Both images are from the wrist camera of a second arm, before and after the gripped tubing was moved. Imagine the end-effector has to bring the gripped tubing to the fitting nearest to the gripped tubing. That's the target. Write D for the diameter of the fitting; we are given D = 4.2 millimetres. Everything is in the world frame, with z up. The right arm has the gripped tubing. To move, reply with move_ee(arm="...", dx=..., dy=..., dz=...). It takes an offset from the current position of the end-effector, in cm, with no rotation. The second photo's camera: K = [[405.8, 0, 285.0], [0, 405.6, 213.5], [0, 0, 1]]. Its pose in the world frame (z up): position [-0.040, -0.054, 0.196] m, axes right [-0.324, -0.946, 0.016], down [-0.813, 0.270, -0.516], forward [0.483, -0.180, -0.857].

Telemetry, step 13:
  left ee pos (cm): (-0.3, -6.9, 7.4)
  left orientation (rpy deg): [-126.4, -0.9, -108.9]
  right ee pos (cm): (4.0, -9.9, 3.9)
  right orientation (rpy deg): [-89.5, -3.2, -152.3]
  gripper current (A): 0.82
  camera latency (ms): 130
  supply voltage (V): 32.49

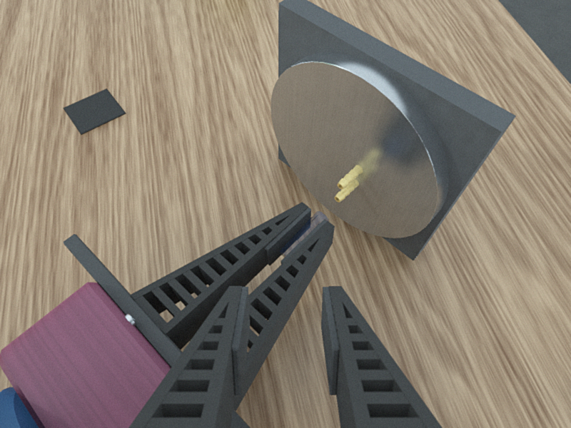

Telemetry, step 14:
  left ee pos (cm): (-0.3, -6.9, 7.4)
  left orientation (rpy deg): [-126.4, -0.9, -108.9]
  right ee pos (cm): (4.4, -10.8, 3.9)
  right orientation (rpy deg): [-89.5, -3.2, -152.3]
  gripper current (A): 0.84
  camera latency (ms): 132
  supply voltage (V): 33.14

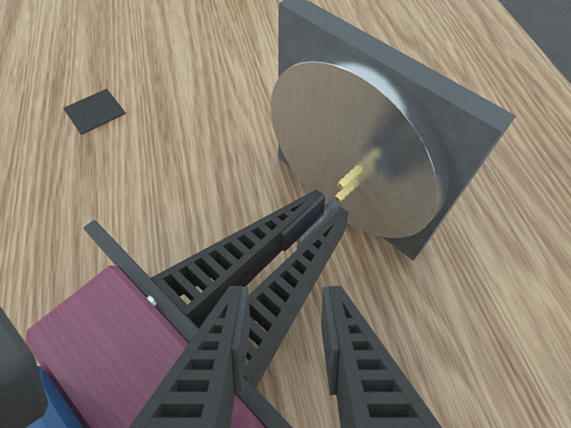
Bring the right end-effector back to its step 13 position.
move_ee(arm="right", dx=-0.4, dy=0.9, dz=0.0)
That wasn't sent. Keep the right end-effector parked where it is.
move_ee(arm="right", dx=0.0, dy=0.0, dz=0.0)
